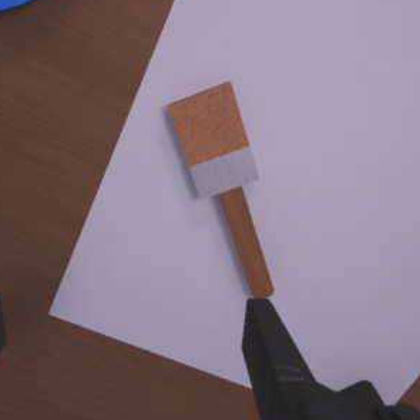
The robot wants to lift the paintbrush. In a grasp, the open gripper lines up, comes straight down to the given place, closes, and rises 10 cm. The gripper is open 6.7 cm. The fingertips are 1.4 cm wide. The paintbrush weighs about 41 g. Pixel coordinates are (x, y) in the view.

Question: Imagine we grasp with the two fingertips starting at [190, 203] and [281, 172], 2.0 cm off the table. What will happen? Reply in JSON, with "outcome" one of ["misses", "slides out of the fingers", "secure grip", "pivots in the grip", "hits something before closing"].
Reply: {"outcome": "misses"}
